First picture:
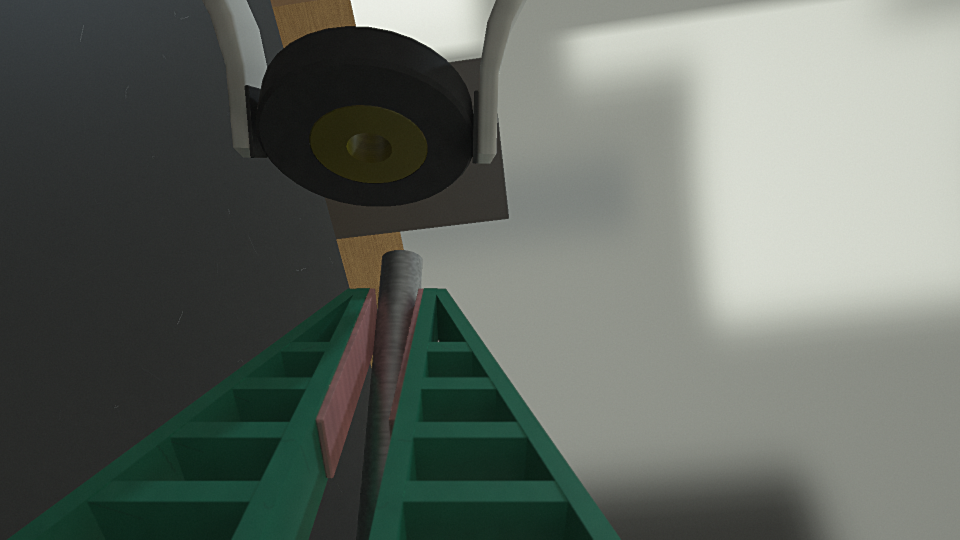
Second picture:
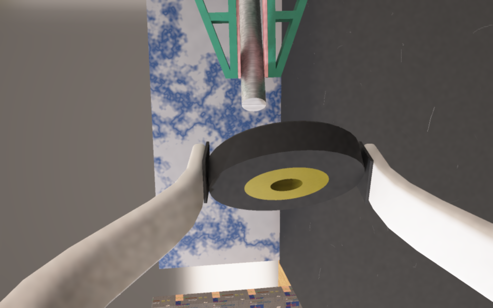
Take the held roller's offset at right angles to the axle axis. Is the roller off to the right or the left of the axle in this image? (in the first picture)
The left

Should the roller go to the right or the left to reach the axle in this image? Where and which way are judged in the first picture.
The right

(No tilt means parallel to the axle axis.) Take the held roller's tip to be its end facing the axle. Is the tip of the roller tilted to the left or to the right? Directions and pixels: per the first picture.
The tip is tilted to the right.

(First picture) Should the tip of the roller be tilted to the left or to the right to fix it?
The tip should be tilted to the left.

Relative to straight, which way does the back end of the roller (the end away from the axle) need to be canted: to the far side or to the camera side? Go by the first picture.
Camera side

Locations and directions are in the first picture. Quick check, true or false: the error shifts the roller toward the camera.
True

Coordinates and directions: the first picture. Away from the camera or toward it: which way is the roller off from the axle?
toward
